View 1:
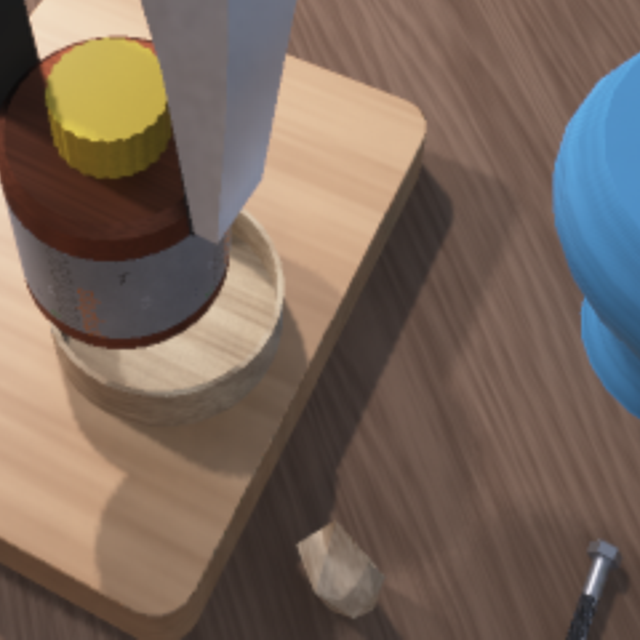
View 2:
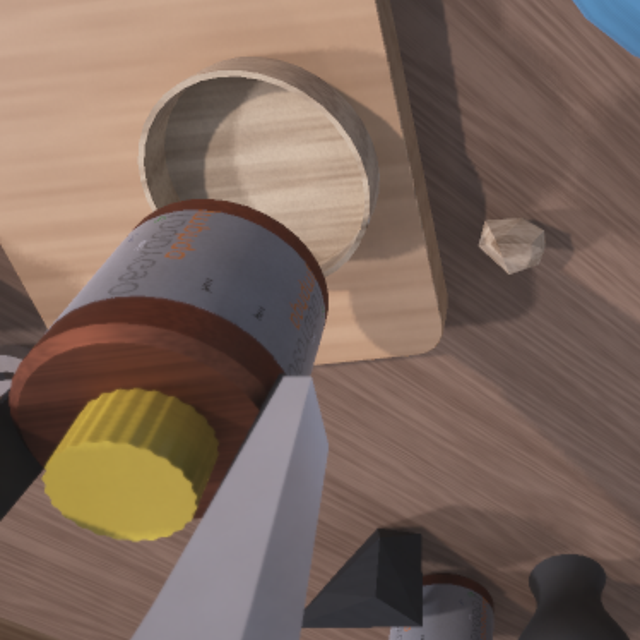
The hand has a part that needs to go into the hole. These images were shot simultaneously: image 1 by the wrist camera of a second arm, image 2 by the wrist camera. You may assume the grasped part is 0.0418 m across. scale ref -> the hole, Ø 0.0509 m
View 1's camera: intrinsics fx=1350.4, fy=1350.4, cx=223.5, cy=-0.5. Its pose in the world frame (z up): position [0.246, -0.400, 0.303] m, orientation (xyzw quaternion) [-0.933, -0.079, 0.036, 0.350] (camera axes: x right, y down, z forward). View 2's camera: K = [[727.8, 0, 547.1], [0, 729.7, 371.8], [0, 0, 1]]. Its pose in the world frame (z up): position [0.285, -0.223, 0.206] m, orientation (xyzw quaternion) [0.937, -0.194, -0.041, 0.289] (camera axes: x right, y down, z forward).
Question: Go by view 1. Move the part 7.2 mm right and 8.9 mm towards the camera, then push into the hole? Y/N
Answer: No. That move goes the wrong way. Swing the part's tail end 4 degrees away from the camera, pivoting on its leading end. Shift the part 7.2 mm right and 8.9 mm away from the camera. Then guide it straight in.
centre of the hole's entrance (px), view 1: (164, 283)
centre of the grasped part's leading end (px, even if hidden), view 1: (127, 255)
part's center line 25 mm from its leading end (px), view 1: (120, 195)
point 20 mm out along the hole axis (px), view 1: (160, 236)
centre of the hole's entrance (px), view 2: (256, 188)
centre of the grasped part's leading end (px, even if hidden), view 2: (230, 287)
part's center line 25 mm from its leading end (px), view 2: (195, 353)
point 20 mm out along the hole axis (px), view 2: (229, 221)
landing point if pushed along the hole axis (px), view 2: (267, 233)
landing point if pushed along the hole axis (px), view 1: (135, 323)
